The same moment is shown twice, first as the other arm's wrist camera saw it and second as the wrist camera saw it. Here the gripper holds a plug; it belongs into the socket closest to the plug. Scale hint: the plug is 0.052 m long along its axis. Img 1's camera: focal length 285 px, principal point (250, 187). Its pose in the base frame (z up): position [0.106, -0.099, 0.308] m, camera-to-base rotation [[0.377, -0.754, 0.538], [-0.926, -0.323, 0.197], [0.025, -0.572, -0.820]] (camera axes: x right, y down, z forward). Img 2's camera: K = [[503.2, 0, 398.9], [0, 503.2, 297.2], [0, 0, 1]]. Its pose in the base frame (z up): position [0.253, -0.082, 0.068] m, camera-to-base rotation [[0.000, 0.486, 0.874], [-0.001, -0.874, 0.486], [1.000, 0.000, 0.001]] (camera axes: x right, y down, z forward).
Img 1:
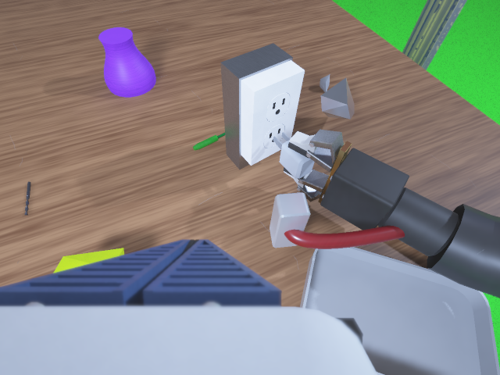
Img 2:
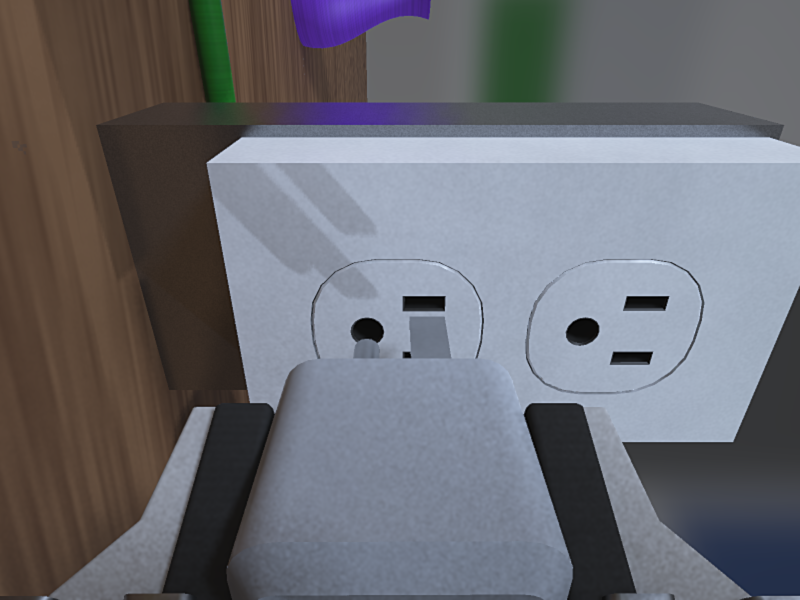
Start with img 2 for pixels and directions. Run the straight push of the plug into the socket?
Yes. It's lined up and straight, so push it straight in.
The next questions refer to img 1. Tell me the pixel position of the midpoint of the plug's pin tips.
(277, 139)
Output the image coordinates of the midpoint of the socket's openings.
(274, 136)
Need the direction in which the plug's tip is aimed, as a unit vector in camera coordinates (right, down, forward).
[-0.58, -0.67, 0.46]
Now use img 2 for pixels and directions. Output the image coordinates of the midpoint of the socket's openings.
(397, 331)
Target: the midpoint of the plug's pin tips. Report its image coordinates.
(398, 348)
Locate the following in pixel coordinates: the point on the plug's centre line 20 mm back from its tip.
(398, 422)
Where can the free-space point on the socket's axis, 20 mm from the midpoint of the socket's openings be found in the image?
(396, 398)
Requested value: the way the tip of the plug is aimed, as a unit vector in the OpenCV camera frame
[0.00, -0.48, 0.88]
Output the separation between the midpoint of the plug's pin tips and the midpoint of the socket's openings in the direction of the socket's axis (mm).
5.6 mm
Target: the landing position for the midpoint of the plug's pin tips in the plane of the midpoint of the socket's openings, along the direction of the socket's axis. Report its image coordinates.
(398, 331)
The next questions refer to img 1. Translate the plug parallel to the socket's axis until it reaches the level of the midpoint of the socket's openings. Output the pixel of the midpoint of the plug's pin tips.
(274, 136)
